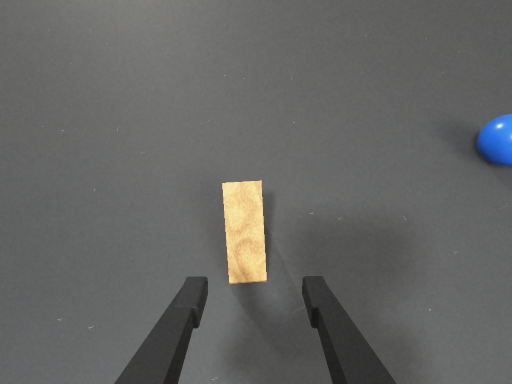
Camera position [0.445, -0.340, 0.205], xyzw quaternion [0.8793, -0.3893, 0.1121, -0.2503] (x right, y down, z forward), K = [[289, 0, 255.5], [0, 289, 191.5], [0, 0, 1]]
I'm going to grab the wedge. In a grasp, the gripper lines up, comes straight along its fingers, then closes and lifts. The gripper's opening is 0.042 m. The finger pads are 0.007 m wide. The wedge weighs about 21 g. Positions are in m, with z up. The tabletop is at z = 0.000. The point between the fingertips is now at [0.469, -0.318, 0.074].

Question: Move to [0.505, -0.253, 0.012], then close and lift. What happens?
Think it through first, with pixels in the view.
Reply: Open fingertips: [196, 210] and [252, 210]
Their height above the table: 0.012 m
Way in: a finger hits the wedge at [253, 227].
Answer: A finger hits the wedge on the way in.
